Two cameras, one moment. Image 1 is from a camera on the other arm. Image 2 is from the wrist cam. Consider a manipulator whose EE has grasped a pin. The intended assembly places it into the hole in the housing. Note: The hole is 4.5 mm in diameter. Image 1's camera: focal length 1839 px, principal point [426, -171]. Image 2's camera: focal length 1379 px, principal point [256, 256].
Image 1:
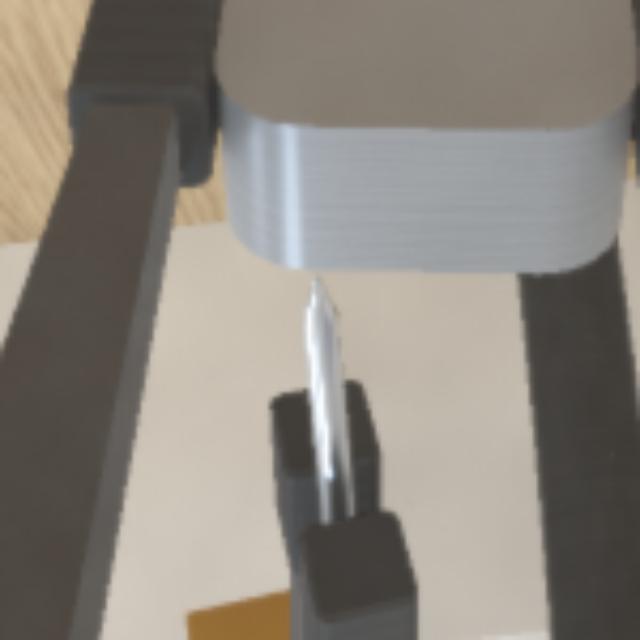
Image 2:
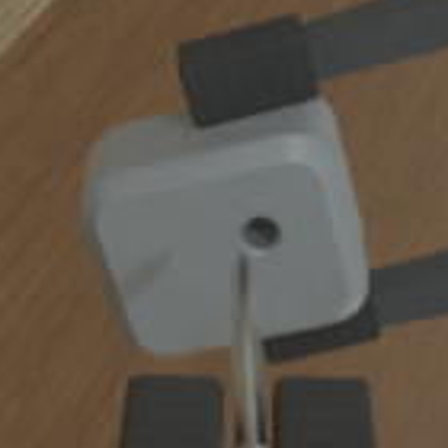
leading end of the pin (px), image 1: [316, 277]
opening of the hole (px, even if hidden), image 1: [390, 171]
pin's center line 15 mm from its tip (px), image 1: [328, 403]
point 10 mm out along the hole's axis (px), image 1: [390, 262]
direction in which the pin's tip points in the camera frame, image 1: [-0.03, -0.82, -0.57]
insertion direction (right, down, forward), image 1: [0.01, -0.80, -0.59]
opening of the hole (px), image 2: [260, 235]
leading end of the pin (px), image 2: [241, 251]
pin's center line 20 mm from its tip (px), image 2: [247, 361]
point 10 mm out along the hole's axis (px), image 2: [260, 279]
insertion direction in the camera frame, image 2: [0.00, -0.52, 0.86]
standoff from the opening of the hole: 12.7 mm
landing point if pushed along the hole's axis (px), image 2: [242, 196]
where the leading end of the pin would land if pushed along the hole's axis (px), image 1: [312, 163]

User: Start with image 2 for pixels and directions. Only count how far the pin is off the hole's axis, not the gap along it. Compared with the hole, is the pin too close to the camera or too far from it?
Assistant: Too close

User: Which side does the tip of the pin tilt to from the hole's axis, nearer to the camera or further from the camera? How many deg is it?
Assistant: nearer, 2 deg

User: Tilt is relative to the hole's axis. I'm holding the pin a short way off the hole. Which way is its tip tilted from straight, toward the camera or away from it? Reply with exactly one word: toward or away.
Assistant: toward

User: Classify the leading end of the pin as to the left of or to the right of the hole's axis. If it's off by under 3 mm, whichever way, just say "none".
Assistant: none

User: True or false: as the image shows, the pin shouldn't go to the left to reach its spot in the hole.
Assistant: True

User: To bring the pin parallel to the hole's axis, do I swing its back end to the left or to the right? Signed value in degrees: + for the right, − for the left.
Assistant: -2
